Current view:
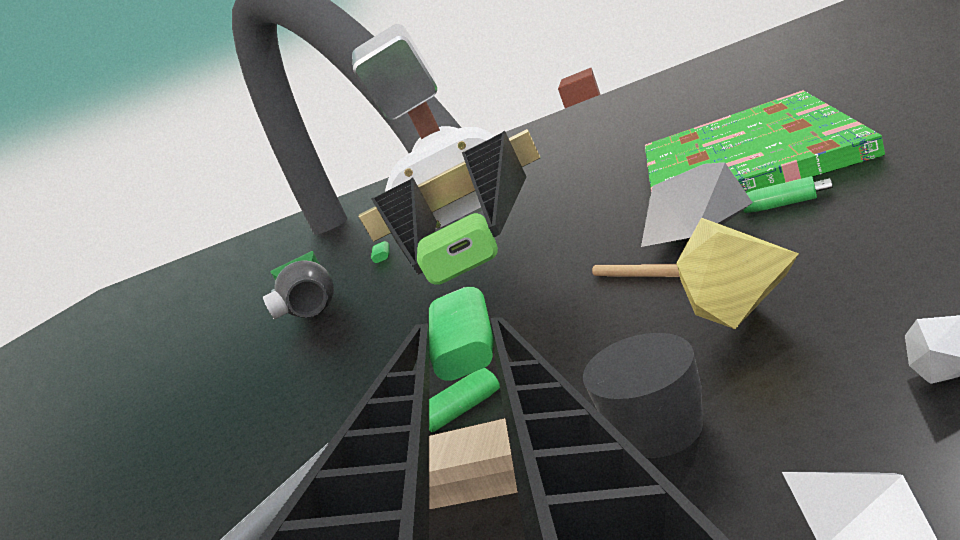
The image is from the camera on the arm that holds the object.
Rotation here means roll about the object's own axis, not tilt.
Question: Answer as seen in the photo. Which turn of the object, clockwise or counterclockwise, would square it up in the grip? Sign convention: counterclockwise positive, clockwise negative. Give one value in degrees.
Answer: -18.4

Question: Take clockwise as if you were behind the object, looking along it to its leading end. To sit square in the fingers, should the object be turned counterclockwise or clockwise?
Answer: clockwise

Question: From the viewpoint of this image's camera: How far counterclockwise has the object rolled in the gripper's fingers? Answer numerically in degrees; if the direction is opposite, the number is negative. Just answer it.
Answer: 18.4

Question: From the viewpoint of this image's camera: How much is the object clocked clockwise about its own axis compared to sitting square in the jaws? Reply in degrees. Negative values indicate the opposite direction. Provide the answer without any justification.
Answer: -18.4
